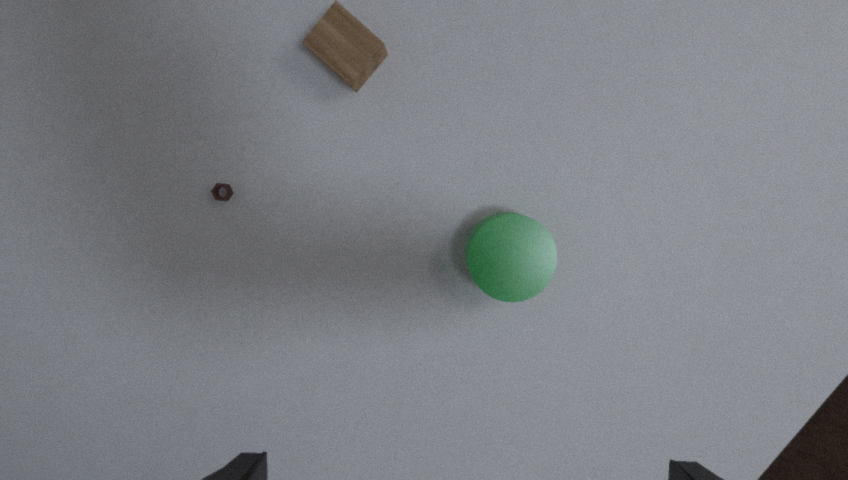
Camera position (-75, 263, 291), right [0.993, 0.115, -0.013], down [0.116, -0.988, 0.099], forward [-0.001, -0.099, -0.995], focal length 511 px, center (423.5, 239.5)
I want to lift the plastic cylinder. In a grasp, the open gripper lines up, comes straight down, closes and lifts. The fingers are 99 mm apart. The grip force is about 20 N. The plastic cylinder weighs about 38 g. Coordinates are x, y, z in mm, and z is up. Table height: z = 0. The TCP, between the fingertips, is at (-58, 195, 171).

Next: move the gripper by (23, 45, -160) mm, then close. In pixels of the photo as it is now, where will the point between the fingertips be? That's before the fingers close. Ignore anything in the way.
(497, 238)

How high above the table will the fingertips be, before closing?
11 mm

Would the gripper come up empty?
No

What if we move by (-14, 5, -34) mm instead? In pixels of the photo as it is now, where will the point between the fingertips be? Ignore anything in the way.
(417, 391)
